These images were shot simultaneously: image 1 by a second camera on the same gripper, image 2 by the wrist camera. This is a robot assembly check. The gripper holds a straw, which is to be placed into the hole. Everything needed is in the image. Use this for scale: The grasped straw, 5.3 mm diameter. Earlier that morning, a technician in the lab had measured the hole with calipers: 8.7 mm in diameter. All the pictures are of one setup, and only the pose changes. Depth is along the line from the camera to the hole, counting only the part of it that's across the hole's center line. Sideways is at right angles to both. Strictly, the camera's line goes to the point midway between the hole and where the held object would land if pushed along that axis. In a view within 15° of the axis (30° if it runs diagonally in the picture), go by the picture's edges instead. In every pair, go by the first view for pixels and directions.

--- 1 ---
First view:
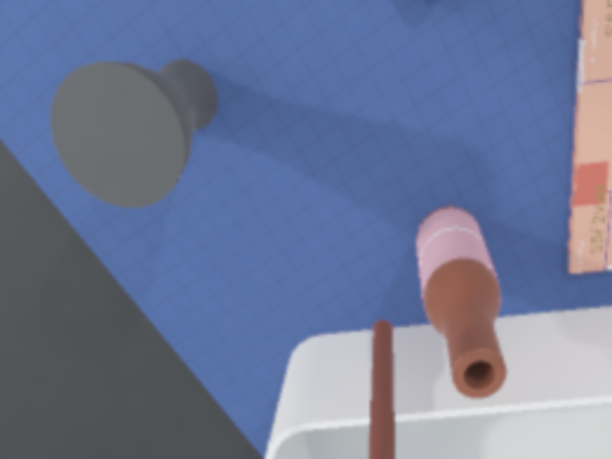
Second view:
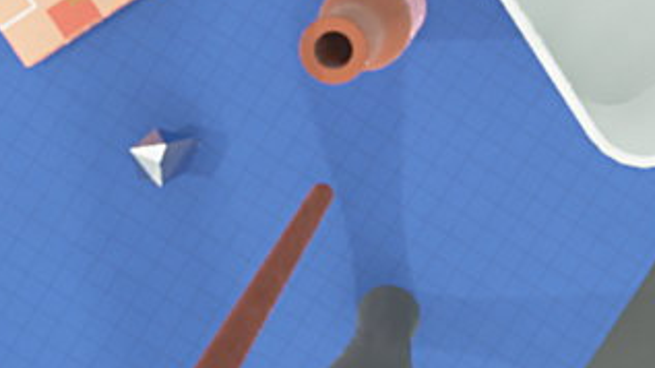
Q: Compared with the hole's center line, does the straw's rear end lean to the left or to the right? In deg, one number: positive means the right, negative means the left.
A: 0

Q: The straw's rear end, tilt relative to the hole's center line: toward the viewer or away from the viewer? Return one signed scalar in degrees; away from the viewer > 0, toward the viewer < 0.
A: 0

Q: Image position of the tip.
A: [382, 329]

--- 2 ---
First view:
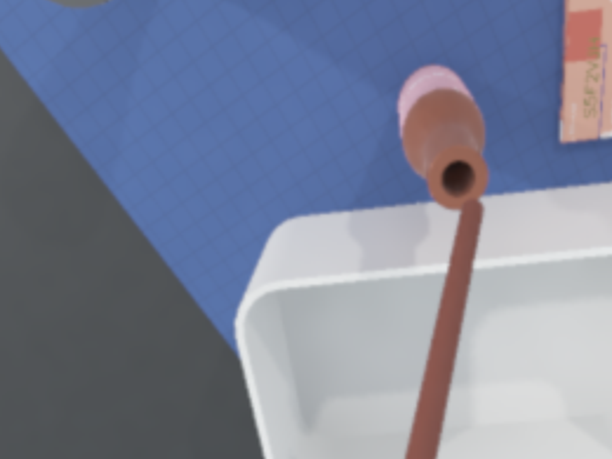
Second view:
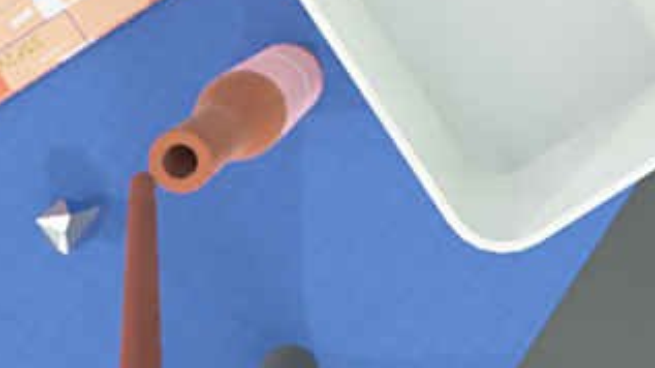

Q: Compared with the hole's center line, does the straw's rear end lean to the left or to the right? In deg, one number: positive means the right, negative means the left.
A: -11

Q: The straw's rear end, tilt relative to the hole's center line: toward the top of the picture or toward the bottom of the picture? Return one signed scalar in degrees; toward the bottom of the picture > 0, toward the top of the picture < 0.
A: 16

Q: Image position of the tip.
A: [472, 209]

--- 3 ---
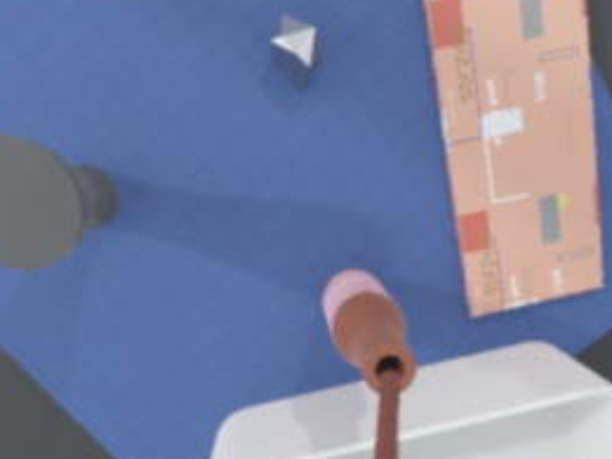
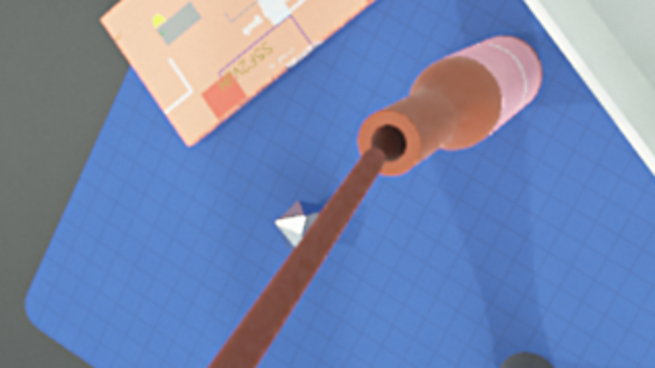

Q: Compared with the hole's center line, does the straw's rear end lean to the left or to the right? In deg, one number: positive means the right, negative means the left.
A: -10

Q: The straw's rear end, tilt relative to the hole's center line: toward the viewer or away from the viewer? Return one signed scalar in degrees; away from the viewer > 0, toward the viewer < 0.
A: 0

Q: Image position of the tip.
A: [390, 379]

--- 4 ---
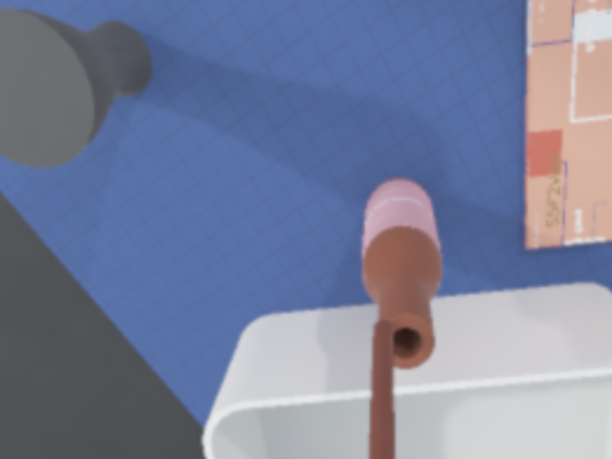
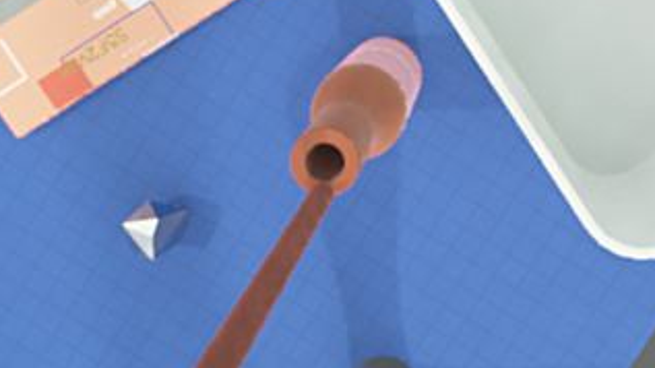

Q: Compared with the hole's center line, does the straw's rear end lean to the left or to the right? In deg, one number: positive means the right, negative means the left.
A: 0

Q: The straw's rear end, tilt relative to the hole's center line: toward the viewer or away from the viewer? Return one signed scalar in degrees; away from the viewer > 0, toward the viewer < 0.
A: 0

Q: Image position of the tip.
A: [382, 329]

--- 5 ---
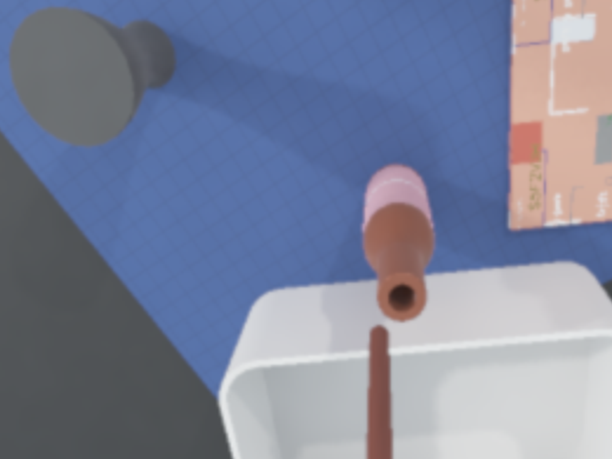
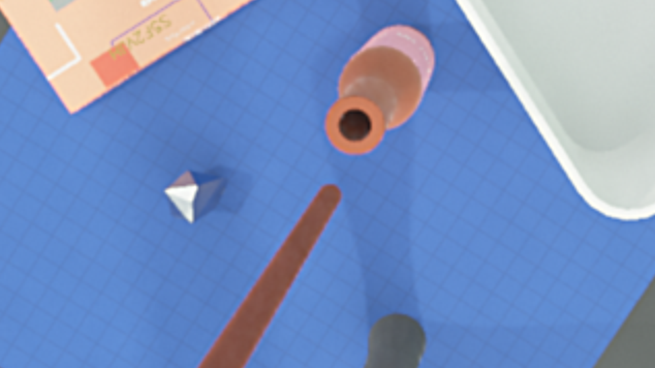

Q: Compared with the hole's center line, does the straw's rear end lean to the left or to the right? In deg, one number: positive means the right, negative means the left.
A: 0

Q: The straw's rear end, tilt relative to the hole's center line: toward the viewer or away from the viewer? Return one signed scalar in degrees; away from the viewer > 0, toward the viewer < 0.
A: 0

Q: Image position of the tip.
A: [379, 334]
